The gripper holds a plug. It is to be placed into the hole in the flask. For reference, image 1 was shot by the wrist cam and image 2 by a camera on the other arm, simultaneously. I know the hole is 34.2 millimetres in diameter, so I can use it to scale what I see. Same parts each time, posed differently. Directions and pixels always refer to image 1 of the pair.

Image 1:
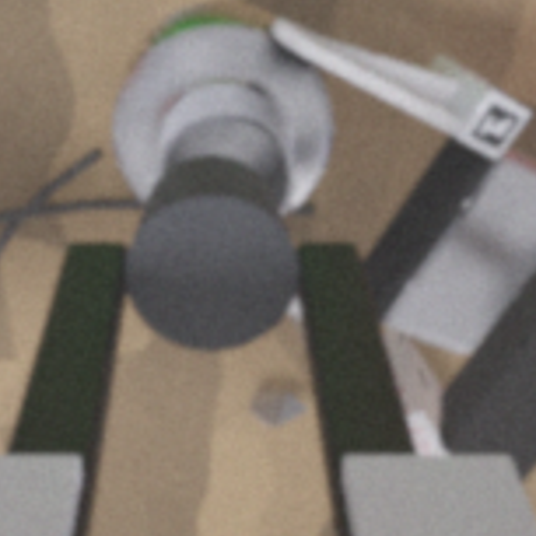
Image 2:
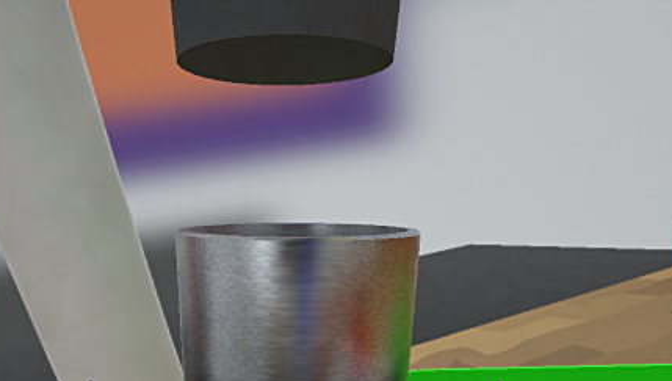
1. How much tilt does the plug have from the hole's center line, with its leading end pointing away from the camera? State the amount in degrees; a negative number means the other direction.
0.0
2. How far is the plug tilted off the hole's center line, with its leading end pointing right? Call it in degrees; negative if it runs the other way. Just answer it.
0.0

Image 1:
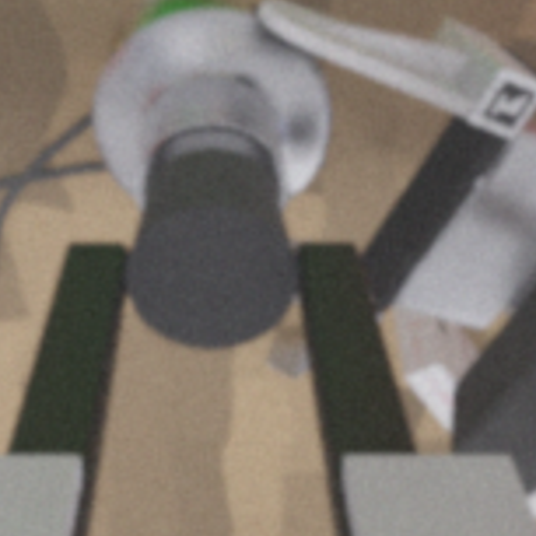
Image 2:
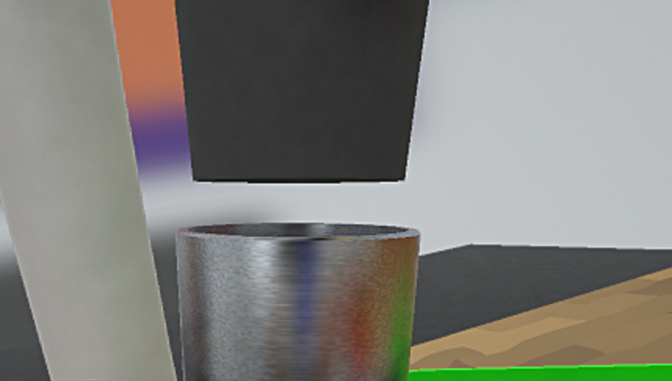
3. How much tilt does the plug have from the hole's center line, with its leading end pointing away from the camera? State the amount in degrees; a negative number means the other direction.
0.0
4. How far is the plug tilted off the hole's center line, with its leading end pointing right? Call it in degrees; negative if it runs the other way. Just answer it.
0.0

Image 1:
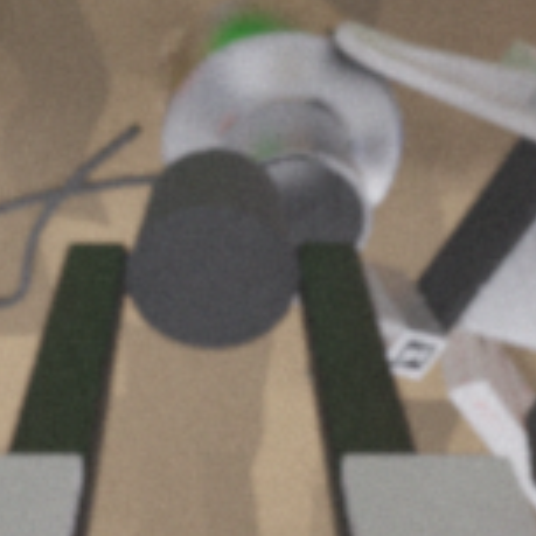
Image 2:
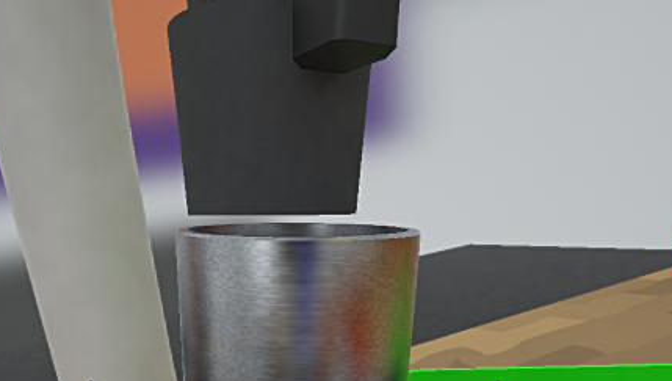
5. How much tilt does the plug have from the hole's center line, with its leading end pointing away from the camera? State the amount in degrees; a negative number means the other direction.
0.2
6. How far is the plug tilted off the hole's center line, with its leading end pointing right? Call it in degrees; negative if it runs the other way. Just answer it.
1.2
